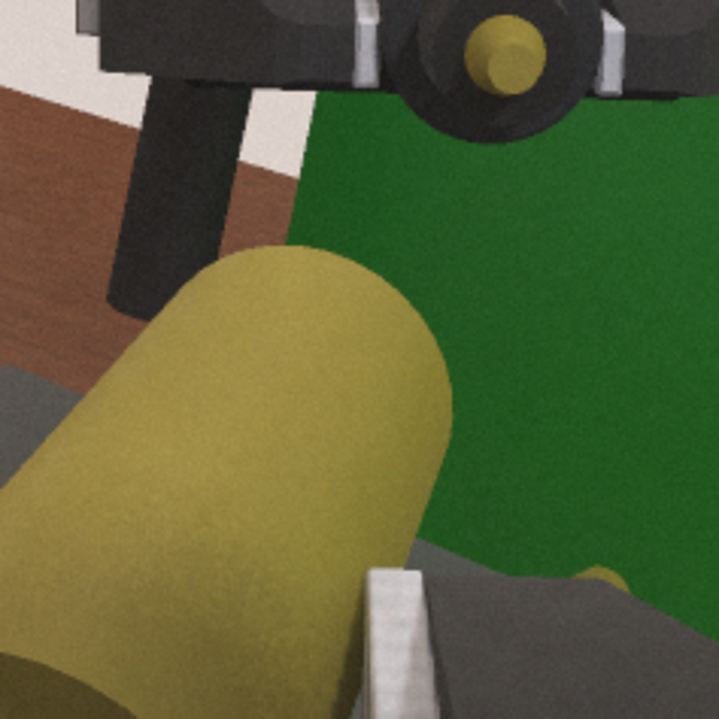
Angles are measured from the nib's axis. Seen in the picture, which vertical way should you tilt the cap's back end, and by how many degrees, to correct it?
Up, 3°
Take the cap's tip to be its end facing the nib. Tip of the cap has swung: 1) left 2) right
2
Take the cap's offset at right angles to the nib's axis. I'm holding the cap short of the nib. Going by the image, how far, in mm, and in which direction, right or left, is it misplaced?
17 mm, left
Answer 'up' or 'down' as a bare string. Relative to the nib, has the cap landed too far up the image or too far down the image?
down
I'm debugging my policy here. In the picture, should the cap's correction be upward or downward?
Upward
